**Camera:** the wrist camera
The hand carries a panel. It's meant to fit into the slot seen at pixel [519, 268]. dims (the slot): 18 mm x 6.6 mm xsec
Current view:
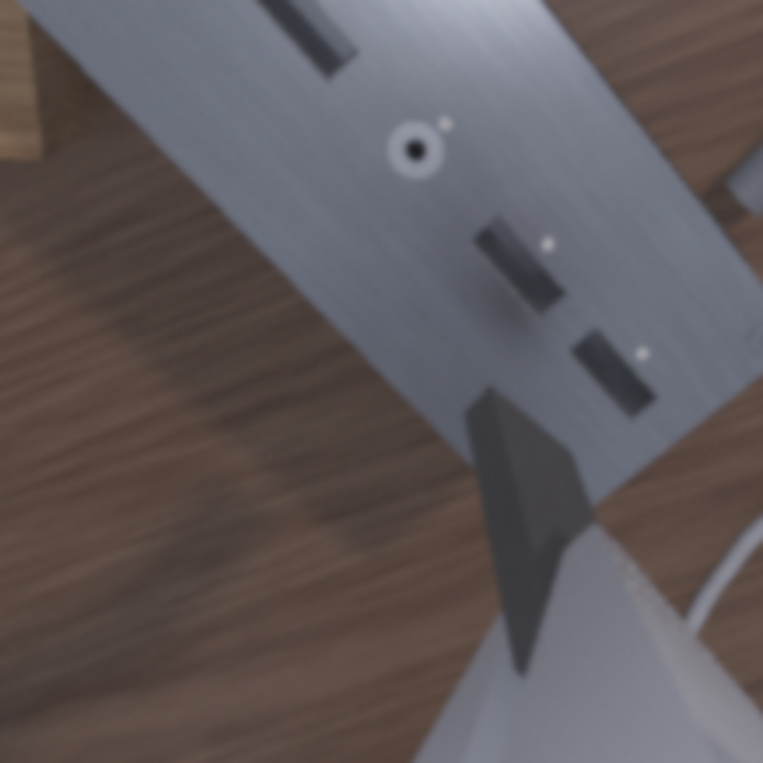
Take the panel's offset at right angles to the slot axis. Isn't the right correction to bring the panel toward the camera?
Yes
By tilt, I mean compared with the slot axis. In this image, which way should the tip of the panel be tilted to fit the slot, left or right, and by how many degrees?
Right, 5 degrees
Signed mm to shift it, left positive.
-3 mm
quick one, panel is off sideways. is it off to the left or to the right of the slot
to the left
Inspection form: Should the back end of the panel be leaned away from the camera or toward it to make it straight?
The back end should be leaned 2° toward the camera.
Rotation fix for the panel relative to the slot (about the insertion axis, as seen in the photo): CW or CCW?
CW
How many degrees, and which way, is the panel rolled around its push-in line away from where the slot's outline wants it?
6° counterclockwise.
